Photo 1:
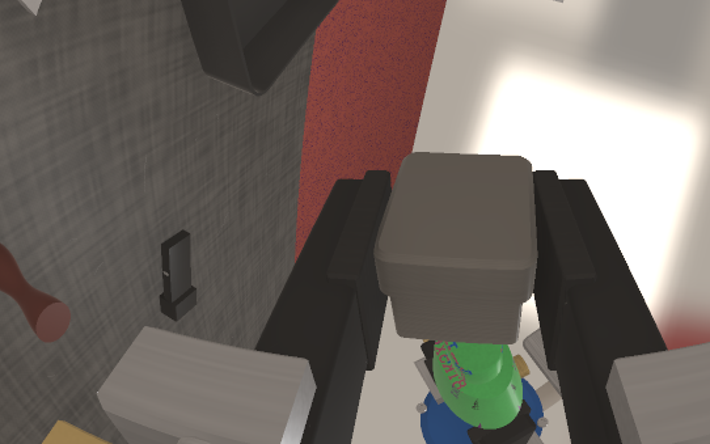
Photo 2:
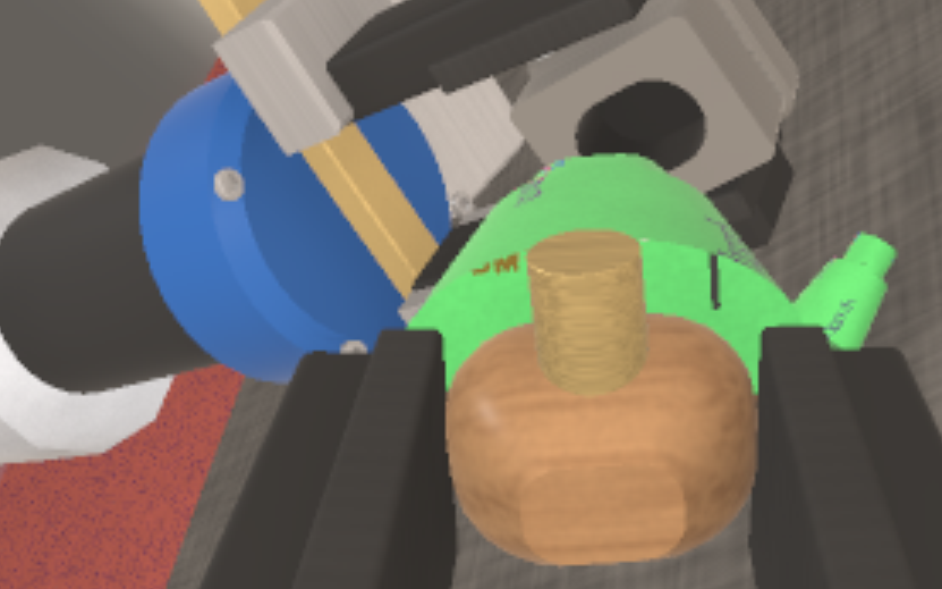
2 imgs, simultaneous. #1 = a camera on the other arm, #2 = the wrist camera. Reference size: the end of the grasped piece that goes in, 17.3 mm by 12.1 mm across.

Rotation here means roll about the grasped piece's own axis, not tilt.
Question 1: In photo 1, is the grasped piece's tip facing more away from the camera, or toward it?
toward
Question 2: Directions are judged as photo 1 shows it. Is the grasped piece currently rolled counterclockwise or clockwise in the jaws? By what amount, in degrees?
4 degrees clockwise
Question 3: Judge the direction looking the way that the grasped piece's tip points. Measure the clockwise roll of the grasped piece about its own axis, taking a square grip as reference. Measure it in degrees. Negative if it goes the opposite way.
-4
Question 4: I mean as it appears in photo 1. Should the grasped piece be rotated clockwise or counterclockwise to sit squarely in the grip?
counterclockwise
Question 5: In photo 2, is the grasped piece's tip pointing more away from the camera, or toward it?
away
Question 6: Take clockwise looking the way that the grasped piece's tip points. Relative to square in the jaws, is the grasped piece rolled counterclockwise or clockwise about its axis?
counterclockwise
